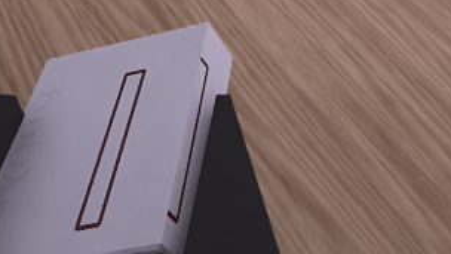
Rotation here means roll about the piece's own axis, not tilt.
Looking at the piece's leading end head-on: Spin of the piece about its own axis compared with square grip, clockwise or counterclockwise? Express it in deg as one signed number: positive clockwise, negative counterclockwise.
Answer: 19
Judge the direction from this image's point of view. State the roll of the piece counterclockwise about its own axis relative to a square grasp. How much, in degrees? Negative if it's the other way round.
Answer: 19
